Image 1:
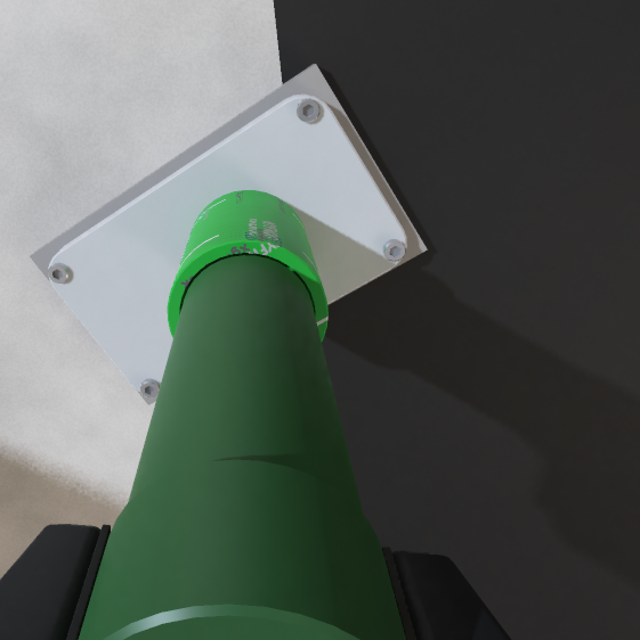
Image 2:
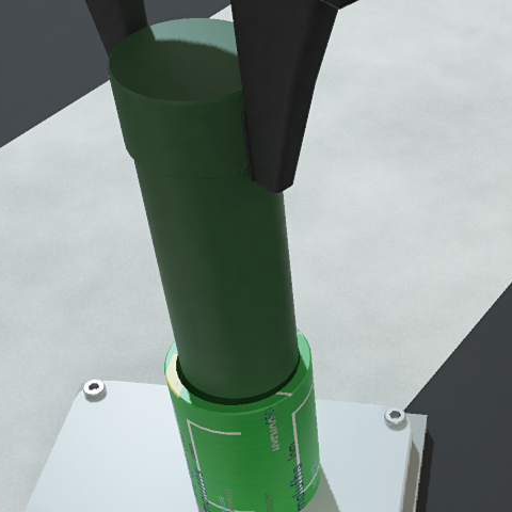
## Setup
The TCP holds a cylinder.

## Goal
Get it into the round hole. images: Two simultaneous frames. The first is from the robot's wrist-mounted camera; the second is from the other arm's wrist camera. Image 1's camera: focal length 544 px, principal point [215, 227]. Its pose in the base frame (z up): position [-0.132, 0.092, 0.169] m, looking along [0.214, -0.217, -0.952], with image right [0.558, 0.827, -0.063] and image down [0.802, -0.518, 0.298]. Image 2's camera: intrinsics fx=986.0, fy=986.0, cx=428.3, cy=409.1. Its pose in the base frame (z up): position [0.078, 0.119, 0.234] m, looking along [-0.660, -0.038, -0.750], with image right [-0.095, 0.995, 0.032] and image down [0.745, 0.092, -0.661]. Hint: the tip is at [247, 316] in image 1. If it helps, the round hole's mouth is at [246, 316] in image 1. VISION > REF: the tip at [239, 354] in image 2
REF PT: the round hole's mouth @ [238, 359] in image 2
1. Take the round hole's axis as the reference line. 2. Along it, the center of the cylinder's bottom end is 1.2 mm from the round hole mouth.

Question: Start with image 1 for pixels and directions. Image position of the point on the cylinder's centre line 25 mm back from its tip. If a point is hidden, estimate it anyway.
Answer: [246, 381]
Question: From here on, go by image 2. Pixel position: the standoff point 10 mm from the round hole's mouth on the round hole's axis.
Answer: [233, 330]
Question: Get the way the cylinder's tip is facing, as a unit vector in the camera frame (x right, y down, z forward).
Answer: [-0.03, 0.66, 0.75]
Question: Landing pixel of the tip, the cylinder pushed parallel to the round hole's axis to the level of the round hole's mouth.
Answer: [240, 358]
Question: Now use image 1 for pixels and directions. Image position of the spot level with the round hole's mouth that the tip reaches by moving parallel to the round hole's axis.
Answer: [247, 314]
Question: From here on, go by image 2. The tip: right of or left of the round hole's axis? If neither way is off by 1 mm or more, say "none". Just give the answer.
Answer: none
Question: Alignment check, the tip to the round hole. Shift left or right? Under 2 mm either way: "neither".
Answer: neither
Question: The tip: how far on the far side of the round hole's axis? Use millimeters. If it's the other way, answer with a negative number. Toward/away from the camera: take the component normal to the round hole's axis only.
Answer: +0.3
